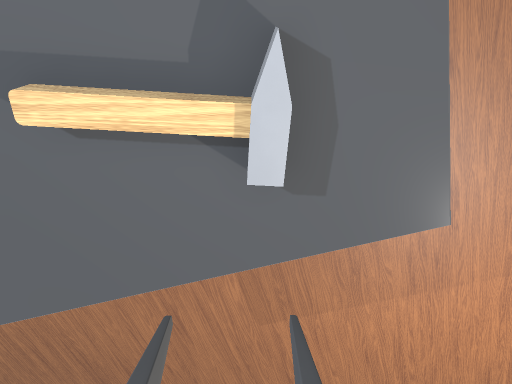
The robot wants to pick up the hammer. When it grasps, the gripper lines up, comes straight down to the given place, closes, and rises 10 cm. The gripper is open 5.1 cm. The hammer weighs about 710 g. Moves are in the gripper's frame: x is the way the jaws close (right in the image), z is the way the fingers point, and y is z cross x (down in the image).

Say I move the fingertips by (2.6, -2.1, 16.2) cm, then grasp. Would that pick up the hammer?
Yes.

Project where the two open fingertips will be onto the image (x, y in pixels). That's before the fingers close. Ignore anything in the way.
(242, 145) and (304, 145)

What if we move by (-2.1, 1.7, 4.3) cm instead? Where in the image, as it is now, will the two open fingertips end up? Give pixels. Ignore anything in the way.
(154, 280) and (243, 279)
